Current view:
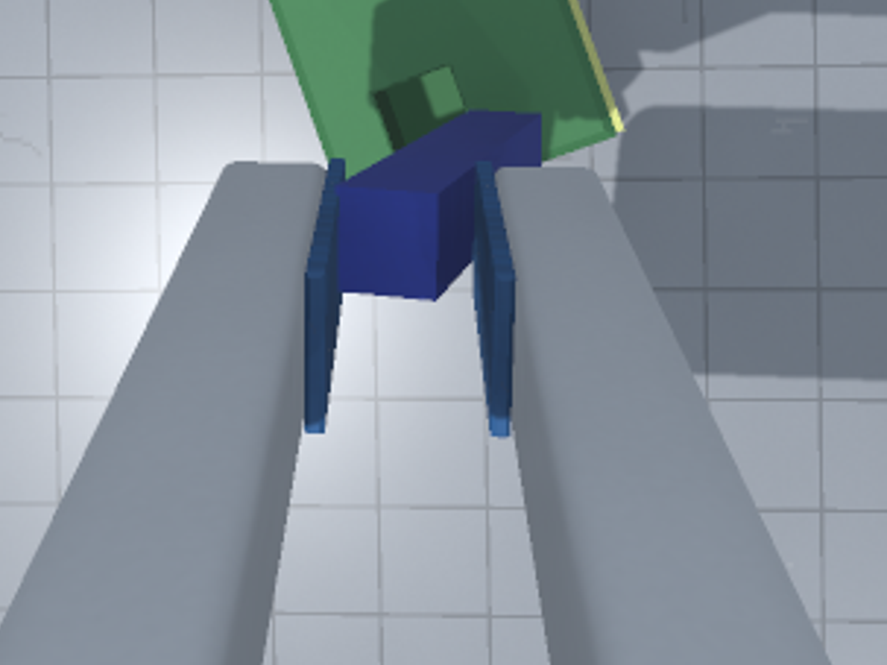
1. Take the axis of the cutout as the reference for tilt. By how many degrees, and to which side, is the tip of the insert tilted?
12° to the right
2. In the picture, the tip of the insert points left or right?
right
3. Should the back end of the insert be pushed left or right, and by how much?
Right, 12°
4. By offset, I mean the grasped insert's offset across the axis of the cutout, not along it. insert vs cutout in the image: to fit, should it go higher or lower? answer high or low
high
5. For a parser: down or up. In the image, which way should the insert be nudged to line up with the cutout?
up
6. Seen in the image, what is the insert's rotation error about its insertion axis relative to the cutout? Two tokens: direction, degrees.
clockwise 21
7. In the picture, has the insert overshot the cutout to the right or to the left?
It has overshot to the right.
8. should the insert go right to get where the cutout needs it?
no
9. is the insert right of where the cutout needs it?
yes
